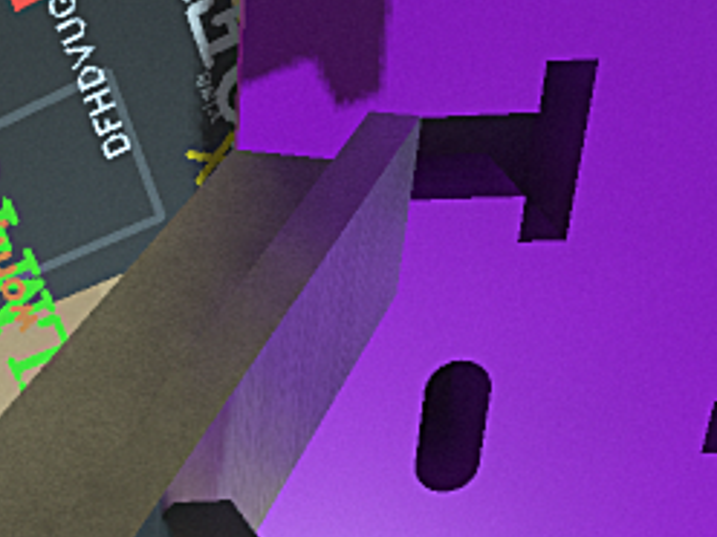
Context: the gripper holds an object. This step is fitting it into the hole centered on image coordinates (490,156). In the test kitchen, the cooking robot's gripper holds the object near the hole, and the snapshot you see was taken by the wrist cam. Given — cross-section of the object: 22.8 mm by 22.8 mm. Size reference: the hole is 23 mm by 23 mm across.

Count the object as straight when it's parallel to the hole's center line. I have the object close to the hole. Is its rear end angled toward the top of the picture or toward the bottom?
Bottom
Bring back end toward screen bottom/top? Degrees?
Toward screen top, 13.3°
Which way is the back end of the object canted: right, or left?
It's canted left.
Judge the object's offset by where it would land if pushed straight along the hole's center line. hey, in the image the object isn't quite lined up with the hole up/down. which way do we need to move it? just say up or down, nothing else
up
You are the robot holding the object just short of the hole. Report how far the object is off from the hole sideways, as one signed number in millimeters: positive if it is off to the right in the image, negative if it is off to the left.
-23.6 mm
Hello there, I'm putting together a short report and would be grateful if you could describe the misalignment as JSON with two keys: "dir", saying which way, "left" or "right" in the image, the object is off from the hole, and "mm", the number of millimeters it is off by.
{"dir": "left", "mm": 23.6}
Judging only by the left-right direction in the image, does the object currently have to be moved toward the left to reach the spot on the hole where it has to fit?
No
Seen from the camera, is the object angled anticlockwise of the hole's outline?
No
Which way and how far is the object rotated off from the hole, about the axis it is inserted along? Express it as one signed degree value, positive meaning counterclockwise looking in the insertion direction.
-1.9°
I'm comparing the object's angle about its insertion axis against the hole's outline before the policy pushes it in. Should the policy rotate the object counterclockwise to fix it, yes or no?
Yes.
